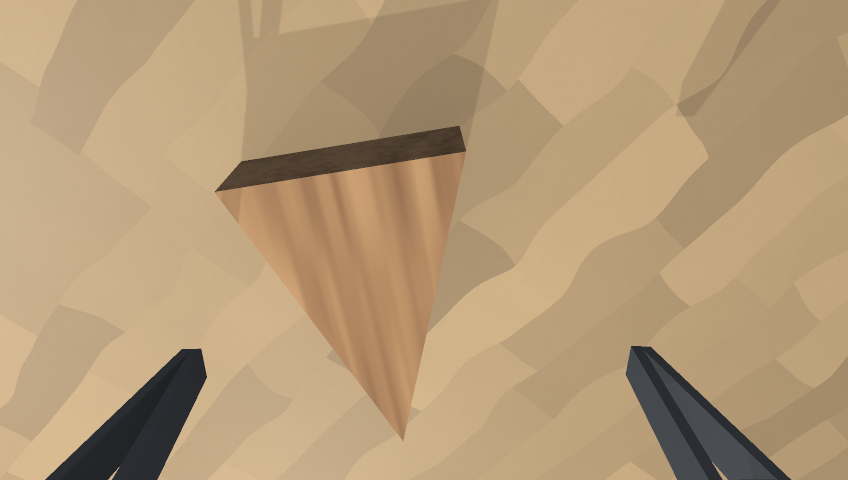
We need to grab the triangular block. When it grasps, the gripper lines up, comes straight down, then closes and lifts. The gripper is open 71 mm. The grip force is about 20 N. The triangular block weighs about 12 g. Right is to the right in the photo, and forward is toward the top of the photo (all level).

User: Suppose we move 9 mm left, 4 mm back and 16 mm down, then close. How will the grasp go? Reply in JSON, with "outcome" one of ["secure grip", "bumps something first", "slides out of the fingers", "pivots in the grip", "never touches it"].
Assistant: {"outcome": "secure grip"}
